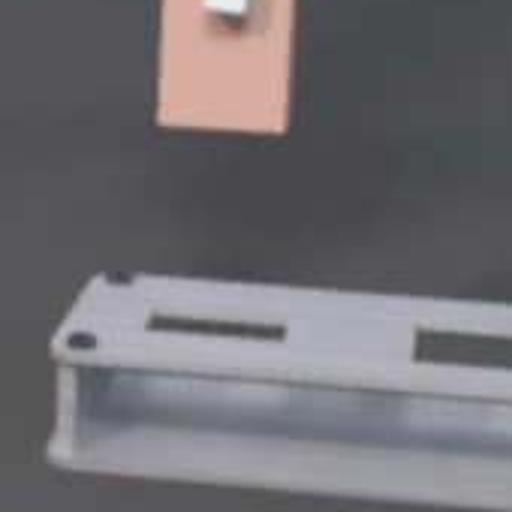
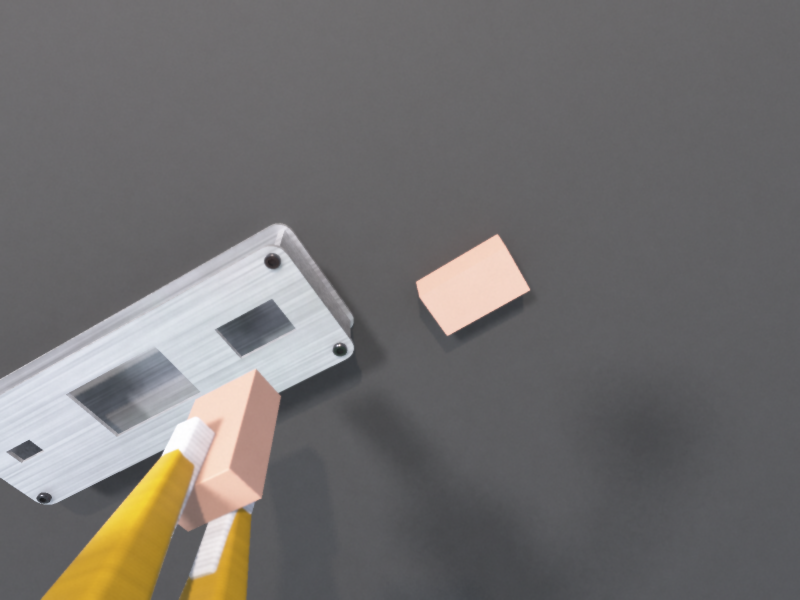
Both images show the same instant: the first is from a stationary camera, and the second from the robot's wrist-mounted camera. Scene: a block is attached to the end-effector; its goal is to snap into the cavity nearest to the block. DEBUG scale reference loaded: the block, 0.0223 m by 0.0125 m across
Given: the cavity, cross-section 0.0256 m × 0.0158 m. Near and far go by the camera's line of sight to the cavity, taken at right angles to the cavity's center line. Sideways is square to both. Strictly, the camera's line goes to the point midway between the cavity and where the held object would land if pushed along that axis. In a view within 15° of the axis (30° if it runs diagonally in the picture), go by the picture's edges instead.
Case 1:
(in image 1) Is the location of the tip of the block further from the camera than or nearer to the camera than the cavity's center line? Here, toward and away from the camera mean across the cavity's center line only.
Further

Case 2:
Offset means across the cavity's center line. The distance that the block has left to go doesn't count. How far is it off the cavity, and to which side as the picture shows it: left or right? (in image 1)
0.6 mm to the left

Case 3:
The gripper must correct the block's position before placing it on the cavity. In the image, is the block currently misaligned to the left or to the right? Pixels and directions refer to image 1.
To the left

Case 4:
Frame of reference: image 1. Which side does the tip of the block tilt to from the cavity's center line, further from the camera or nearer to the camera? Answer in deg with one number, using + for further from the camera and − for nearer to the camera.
0

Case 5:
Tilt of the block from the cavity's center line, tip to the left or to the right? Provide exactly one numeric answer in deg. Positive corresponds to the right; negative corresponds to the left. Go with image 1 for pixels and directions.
0

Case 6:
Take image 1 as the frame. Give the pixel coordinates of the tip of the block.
(224, 122)

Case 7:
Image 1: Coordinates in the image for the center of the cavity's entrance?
(217, 323)

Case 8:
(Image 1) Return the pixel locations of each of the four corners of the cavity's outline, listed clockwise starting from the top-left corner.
(154, 306), (291, 318), (283, 341), (142, 330)

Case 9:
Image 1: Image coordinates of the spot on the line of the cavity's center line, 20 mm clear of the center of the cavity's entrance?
(223, 218)

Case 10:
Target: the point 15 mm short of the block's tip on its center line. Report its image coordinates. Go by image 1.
(228, 40)

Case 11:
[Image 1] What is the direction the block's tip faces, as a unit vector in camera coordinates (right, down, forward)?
[-0.03, 0.97, 0.26]

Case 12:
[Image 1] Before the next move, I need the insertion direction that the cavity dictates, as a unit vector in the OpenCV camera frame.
[-0.03, 0.97, 0.26]

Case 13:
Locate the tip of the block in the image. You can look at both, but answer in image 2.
(238, 397)

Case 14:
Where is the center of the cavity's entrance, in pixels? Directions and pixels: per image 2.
(256, 329)

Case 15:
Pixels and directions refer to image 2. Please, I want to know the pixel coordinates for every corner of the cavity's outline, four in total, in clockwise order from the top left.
(214, 329), (272, 298), (297, 329), (241, 359)

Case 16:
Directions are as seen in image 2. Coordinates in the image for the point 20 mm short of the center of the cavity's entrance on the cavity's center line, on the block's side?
(246, 362)

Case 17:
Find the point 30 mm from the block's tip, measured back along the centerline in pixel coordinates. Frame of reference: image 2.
(215, 475)

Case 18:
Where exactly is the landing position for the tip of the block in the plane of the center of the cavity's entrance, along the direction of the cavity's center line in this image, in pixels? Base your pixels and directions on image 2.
(258, 330)

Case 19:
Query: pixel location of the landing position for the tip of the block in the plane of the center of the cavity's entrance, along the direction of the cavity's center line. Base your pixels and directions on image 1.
(214, 322)
